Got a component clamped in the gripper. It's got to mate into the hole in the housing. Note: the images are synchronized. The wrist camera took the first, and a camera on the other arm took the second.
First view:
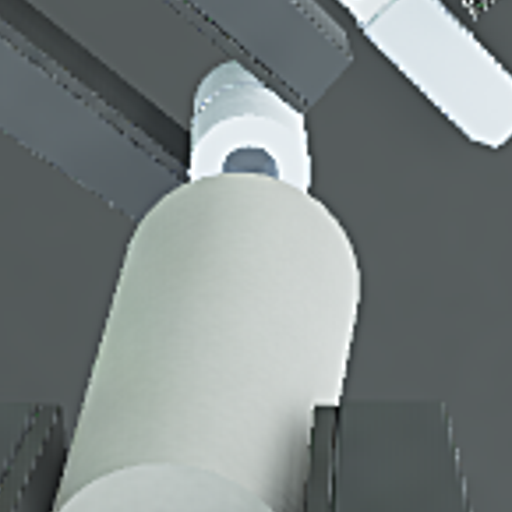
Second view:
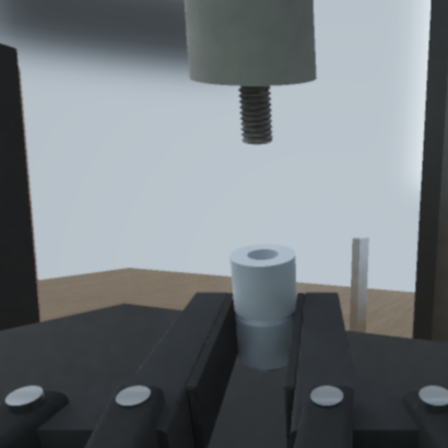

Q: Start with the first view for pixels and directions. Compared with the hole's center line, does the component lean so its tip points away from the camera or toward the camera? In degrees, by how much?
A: away, 3°

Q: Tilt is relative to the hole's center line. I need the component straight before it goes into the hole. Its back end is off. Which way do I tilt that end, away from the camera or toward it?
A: Away from the camera.

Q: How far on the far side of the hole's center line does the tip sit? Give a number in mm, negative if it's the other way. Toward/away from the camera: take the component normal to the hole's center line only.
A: 0
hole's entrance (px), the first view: [249, 173]
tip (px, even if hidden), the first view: [250, 248]
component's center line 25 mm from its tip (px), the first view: [227, 342]
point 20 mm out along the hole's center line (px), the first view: [252, 237]
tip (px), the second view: [257, 141]
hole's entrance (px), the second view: [262, 254]
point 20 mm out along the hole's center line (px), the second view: [256, 155]
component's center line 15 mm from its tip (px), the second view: [252, 52]
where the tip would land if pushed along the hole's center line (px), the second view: [264, 254]
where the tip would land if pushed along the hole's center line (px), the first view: [248, 174]
